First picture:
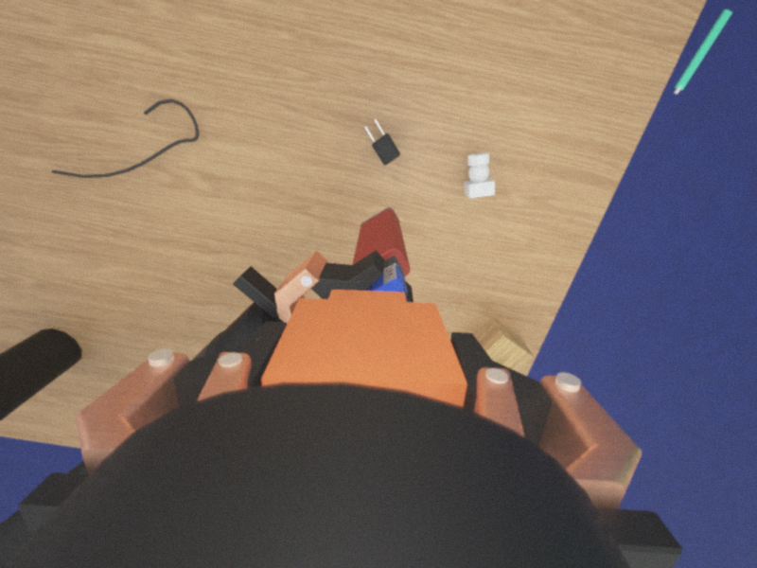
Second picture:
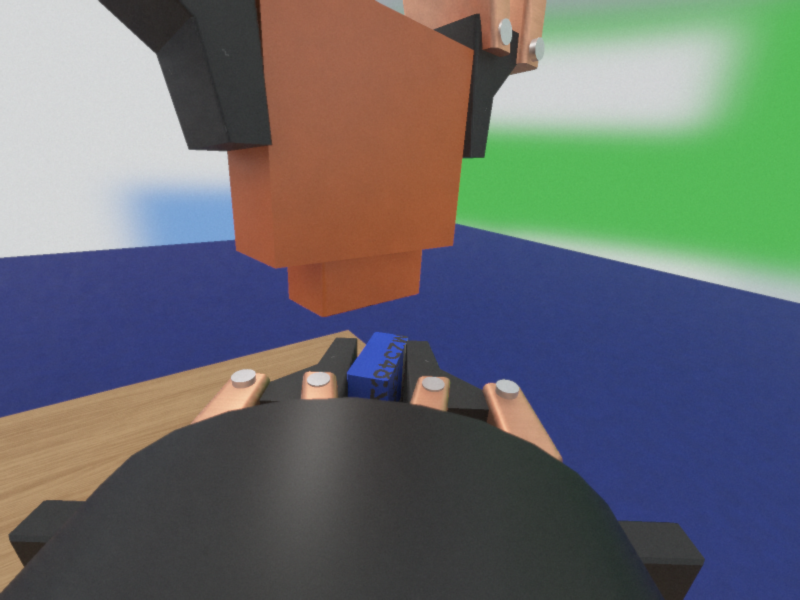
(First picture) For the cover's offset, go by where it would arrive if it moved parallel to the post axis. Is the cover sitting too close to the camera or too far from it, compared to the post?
Too close
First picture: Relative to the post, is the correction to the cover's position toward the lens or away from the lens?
Away from the lens
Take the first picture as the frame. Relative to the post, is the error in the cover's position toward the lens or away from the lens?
Toward the lens
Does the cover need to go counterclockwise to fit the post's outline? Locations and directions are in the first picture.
Yes
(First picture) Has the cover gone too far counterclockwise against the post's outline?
No
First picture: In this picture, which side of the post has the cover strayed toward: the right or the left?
It has strayed toward the left.
